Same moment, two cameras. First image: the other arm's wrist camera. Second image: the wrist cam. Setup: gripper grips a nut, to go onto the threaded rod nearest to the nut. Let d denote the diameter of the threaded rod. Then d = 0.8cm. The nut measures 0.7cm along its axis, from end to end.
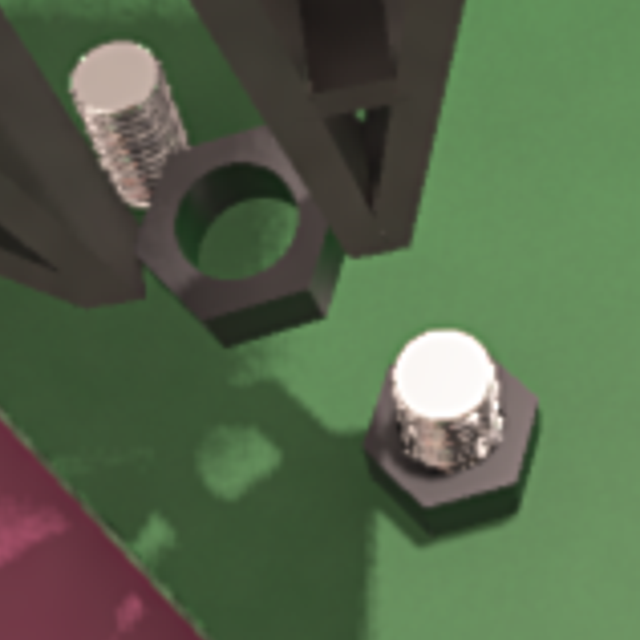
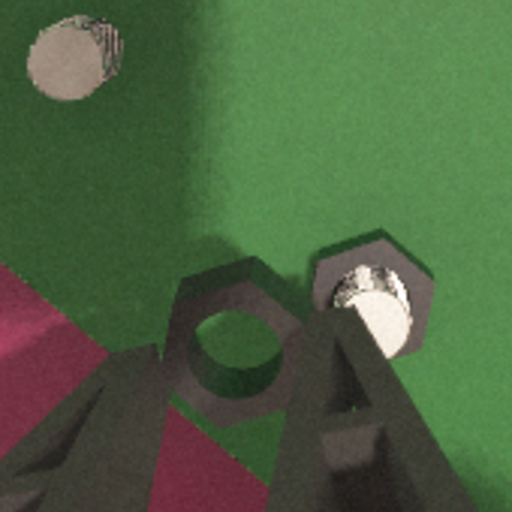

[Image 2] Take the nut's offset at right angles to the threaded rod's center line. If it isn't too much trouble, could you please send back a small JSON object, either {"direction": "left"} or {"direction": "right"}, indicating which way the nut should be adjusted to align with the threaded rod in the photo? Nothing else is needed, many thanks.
{"direction": "right"}

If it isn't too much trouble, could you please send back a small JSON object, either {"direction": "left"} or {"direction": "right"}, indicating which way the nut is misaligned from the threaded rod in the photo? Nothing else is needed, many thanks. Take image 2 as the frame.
{"direction": "left"}

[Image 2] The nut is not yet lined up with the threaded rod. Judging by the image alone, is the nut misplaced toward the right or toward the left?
Toward the left

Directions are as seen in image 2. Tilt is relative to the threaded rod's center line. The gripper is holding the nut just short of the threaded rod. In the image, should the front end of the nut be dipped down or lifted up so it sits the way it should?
down

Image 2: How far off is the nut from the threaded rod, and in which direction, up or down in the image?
3.1 mm up
